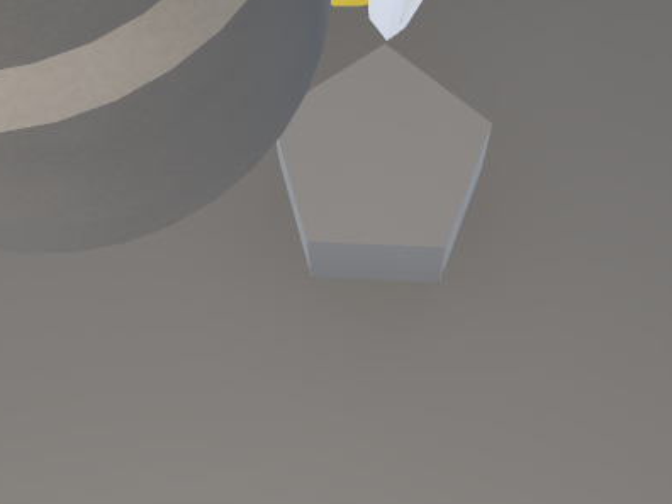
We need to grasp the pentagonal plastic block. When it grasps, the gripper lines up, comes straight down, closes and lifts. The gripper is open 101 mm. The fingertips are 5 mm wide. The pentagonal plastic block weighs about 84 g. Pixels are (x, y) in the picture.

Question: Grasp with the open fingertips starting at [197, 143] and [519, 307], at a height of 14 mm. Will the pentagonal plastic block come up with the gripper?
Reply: Yes.
